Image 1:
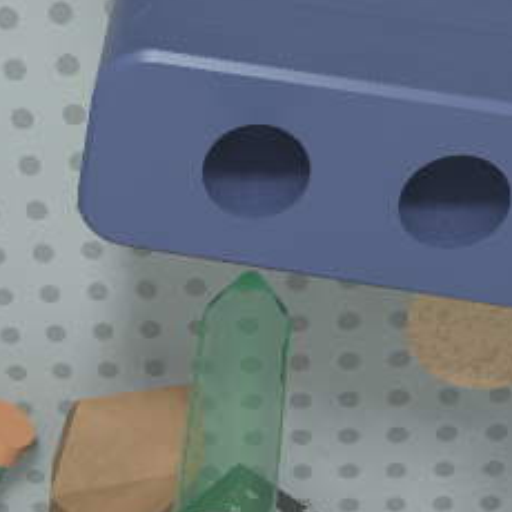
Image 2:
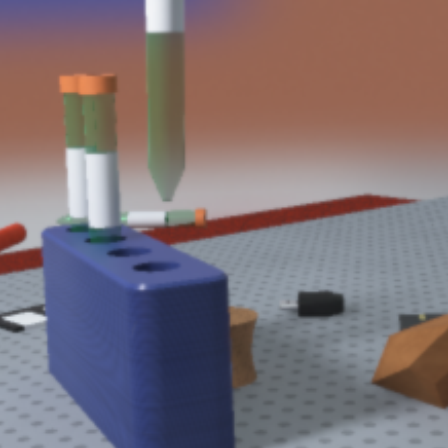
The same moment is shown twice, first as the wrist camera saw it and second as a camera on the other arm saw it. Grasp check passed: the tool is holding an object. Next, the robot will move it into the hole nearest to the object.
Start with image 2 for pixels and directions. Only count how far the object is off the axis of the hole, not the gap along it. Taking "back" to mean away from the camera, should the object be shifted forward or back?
forward
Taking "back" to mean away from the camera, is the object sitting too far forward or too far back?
too far back
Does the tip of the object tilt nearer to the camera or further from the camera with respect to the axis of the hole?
further
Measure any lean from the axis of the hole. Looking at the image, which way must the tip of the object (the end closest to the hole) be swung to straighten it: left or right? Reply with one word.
right
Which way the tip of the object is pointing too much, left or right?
It points too much to the left.
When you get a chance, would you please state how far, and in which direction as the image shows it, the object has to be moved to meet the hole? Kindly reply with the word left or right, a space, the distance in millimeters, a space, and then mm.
left 3 mm
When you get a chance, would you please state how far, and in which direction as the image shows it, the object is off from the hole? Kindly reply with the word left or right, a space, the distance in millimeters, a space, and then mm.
right 3 mm
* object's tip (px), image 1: (251, 278)
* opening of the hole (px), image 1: (255, 172)
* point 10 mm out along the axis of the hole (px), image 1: (253, 216)
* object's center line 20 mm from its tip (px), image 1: (238, 389)
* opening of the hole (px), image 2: (156, 266)
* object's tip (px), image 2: (166, 200)
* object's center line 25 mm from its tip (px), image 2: (165, 104)
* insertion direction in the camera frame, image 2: [0.04, 1.00, 0.06]
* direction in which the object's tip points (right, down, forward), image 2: [0.00, 1.00, 0.09]
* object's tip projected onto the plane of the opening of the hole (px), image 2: (169, 264)
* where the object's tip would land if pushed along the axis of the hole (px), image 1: (254, 201)
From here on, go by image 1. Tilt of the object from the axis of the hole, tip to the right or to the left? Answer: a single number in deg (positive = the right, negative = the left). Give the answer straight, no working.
+2
